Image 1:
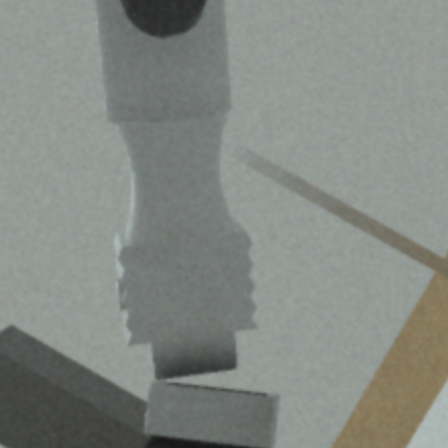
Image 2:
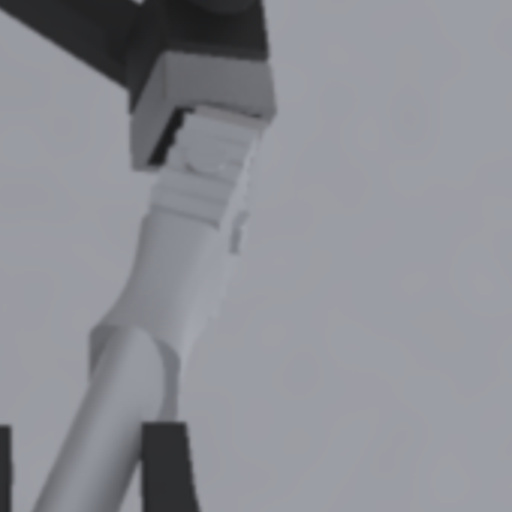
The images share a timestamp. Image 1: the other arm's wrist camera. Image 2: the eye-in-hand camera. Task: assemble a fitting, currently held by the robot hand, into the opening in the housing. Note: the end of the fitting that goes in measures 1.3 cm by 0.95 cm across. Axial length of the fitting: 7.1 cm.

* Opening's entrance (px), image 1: (217,388)

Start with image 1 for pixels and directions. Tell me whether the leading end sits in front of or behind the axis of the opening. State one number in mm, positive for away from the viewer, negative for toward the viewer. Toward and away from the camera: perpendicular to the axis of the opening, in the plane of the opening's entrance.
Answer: 2.7

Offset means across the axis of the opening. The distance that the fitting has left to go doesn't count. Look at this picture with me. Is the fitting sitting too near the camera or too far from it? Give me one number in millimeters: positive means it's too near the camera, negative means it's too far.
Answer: -2.7 mm
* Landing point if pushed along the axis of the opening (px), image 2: (228,124)
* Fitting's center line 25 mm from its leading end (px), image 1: (178,211)

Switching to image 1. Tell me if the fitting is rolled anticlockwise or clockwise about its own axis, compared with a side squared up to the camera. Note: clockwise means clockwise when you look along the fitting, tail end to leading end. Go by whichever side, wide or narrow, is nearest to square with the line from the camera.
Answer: Anticlockwise
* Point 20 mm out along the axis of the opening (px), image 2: (213,273)
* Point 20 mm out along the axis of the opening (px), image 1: (231,261)
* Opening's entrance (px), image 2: (201,141)
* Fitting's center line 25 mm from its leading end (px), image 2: (173,282)

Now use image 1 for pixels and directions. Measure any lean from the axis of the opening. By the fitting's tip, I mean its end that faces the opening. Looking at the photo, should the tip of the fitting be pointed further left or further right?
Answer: It should be pointed further left.

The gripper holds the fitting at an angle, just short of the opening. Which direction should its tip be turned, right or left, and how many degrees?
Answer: Left, 10 degrees
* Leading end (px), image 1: (192,363)
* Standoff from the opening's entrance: 3.4 mm
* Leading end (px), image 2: (230,146)
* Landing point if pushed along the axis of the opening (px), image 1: (189,385)

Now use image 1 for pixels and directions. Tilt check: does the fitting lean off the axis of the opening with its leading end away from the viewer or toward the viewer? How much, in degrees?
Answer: 24° away

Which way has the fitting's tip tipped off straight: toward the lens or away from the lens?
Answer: Away from the lens, by 24°.

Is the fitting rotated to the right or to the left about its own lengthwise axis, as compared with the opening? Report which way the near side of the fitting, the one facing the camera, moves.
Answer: Right
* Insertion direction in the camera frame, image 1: [-0.11, 0.99, -0.13]
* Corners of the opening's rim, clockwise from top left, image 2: (177,108), (258,116), (224,171), (148,164)

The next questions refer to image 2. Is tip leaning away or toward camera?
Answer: away

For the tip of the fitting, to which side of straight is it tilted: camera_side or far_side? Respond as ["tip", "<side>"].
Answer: ["tip", "far_side"]
